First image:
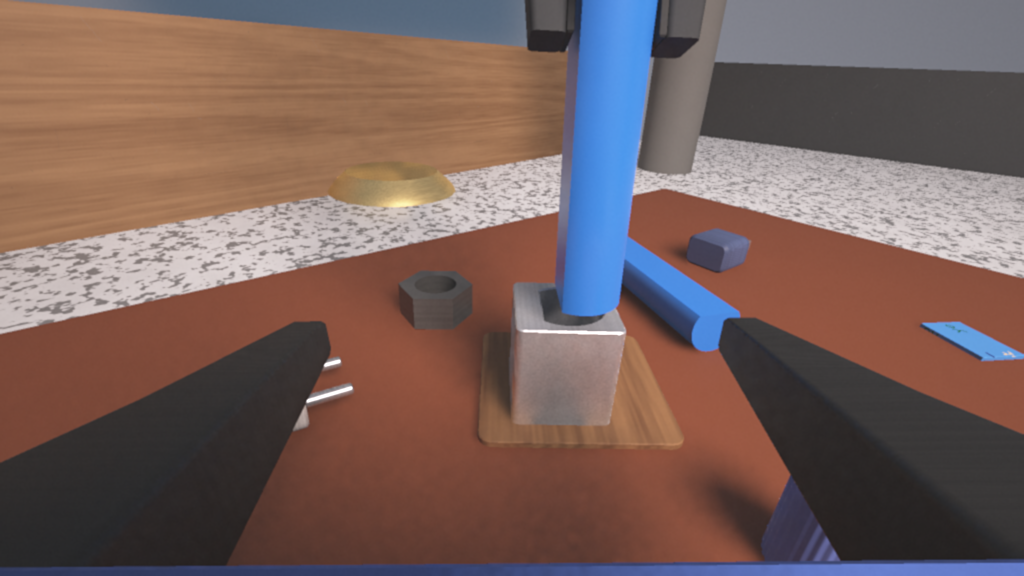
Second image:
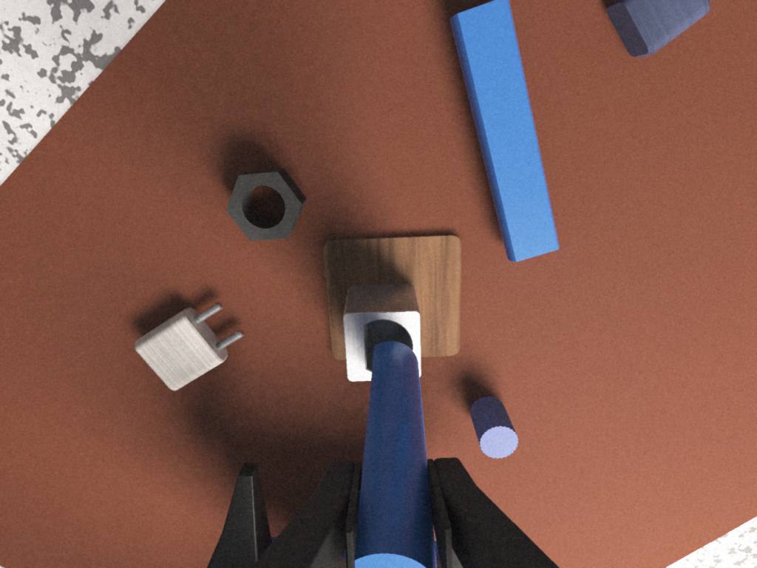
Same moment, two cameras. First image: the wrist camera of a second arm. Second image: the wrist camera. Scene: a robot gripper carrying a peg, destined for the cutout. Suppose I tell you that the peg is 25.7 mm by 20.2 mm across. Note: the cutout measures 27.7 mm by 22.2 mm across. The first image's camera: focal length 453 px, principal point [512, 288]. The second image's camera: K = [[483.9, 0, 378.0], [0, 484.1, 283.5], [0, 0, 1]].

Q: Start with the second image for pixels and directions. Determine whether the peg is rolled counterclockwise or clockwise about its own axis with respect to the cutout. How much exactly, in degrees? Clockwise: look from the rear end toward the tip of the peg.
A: 0°
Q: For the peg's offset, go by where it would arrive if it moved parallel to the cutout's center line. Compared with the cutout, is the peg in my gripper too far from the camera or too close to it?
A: It's too far from the camera.
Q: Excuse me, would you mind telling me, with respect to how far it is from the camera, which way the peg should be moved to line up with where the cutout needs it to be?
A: Nearer the camera
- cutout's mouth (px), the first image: [565, 305]
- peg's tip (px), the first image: [579, 296]
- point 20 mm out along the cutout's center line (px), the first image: [571, 252]
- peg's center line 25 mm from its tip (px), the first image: [585, 225]
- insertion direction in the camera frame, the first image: [-0.04, 0.90, 0.44]
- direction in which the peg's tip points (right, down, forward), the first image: [-0.01, 0.90, 0.44]
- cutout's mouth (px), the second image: [382, 347]
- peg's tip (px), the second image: [391, 366]
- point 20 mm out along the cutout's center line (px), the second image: [383, 367]
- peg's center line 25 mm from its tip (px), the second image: [390, 395]
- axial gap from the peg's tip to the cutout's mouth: 6.7 mm
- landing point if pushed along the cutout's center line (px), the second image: [390, 359]
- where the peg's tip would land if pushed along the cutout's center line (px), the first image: [577, 314]
